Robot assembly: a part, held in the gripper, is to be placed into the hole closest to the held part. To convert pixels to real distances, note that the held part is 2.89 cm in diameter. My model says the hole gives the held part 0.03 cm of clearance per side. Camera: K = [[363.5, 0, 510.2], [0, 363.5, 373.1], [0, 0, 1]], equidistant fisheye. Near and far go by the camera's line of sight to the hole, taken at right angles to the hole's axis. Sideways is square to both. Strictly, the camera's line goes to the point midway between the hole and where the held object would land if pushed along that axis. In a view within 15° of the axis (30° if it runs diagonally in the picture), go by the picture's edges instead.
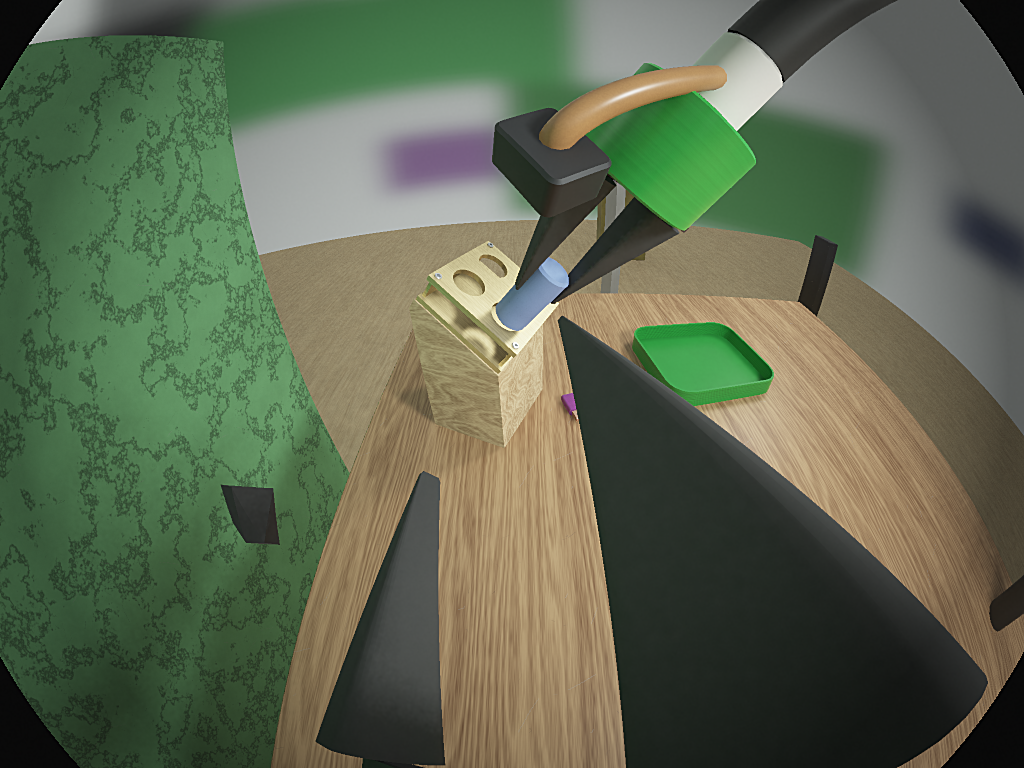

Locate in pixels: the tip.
(509, 317)
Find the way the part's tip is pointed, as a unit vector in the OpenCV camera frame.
[-0.55, 0.48, 0.68]
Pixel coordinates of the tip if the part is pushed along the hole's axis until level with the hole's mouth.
(507, 319)
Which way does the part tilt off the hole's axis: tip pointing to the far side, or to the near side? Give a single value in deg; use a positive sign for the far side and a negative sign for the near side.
-1
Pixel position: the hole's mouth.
(507, 316)
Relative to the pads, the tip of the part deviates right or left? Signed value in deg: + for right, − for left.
-2
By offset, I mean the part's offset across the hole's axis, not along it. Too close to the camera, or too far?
Too close.
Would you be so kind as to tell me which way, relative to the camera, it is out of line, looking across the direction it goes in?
Toward the camera
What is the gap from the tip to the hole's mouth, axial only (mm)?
3
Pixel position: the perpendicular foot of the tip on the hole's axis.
(509, 314)
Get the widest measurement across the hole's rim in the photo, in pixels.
36
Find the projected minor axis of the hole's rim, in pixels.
22
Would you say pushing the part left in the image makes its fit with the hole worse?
No
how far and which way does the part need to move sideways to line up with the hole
2 mm left
